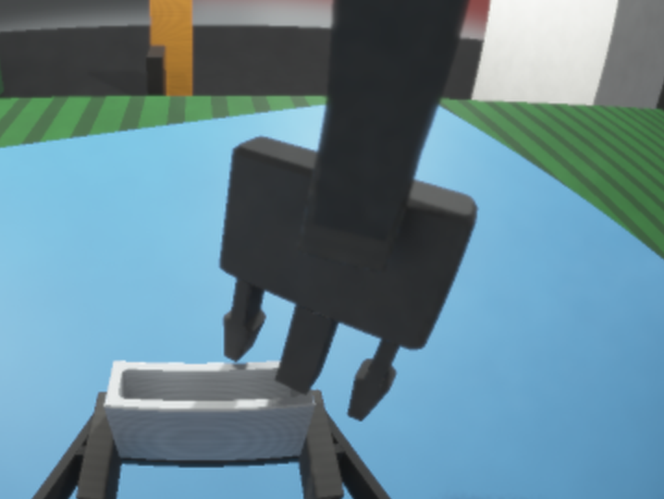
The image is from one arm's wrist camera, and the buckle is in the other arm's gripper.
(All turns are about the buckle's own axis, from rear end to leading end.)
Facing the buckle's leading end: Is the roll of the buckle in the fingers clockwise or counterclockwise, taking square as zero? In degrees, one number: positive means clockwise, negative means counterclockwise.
-13
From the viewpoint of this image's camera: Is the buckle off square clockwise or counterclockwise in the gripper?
Clockwise
